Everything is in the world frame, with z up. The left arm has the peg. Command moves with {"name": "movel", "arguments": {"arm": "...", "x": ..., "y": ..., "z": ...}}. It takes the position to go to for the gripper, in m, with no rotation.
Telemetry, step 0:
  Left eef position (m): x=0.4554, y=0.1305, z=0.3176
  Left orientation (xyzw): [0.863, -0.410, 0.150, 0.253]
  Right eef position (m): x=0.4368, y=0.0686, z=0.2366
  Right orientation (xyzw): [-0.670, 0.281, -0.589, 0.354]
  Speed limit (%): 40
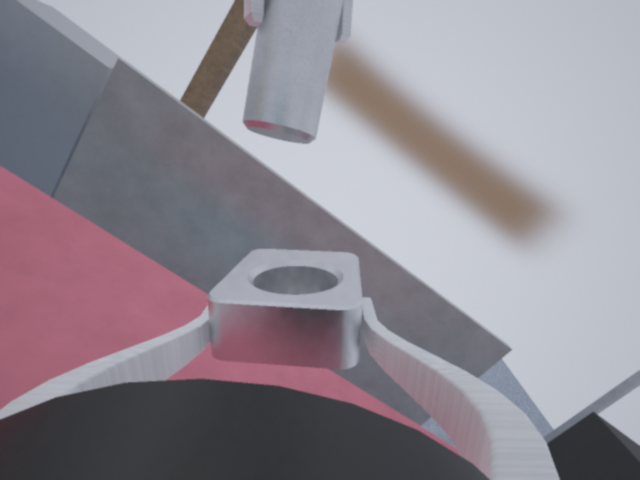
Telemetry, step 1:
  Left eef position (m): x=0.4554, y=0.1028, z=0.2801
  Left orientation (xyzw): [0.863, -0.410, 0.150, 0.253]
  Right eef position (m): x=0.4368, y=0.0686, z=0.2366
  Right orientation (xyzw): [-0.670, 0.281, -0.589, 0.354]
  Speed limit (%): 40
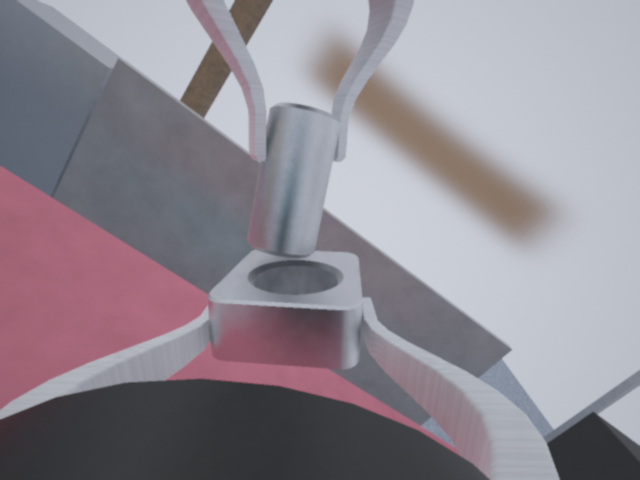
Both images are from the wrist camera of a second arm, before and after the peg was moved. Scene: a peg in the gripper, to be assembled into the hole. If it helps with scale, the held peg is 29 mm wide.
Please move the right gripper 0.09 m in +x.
{"name": "movel", "arguments": {"arm": "right", "x": 0.5268, "y": 0.0686, "z": 0.2366}}
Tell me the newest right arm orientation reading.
[-0.670, 0.281, -0.589, 0.354]
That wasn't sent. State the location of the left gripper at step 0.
x=0.4554, y=0.1305, z=0.3176
